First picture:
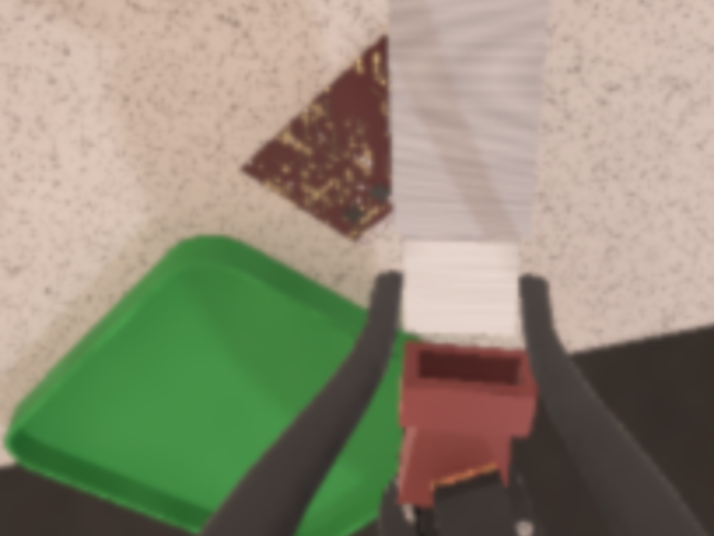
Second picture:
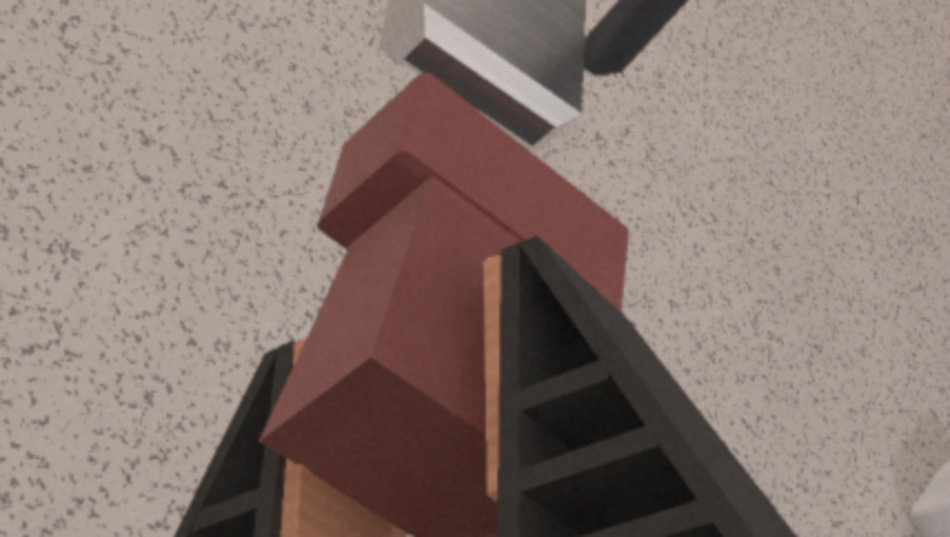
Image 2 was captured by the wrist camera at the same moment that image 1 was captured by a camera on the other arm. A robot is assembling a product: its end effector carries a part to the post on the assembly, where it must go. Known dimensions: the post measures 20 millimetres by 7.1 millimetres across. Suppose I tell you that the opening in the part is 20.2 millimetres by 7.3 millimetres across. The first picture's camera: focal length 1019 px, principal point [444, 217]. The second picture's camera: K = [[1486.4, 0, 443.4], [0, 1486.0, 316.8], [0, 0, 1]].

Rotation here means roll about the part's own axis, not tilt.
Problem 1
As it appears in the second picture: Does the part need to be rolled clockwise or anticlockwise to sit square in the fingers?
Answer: Clockwise

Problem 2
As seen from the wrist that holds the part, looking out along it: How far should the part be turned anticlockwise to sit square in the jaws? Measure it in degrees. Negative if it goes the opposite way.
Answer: -15

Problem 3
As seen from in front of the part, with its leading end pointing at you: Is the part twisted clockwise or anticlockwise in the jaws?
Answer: Clockwise
